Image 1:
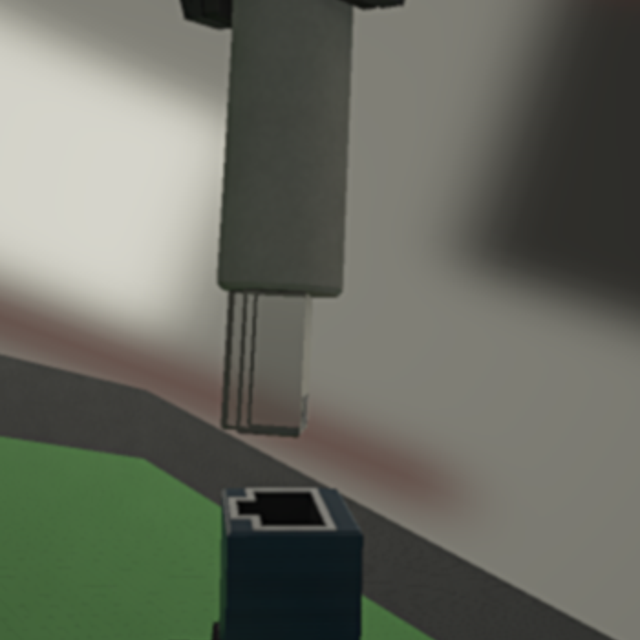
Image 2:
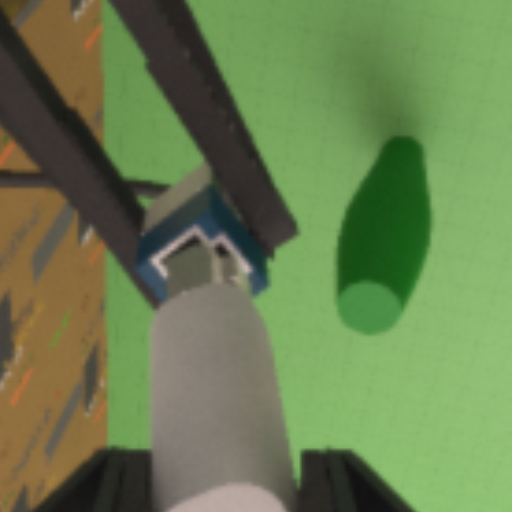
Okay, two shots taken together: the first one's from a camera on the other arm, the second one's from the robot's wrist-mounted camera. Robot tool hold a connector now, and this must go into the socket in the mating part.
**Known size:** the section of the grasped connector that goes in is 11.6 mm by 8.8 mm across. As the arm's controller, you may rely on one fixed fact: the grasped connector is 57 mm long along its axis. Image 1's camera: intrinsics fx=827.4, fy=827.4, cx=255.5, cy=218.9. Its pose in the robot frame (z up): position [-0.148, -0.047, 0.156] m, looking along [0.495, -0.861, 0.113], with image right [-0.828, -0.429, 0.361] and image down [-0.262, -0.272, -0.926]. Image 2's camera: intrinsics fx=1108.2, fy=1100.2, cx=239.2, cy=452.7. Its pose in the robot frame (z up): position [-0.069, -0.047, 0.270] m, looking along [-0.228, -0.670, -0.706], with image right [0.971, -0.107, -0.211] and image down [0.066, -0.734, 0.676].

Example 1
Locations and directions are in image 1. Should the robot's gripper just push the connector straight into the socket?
Not yet. Tilt the connector's tail end 8° nearer to the camera, pivoting on its tip. Roll it 12° anticlockwise, as seen from its tail end. Shift the connector 1.7 mm to the right and 1.6 mm further from the camera. Then slide it straight in.
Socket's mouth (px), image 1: [287, 508]
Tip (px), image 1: [273, 430]
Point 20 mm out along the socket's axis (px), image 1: [291, 327]
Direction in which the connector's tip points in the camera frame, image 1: [-0.05, 0.99, -0.15]
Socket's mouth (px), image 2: [202, 277]
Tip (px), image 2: [206, 282]
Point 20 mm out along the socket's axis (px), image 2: [200, 326]
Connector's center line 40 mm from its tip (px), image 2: [220, 444]
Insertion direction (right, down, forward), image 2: [-0.02, -0.47, 0.89]
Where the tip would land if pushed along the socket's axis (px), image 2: [206, 262]
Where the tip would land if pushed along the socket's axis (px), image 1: [271, 512]
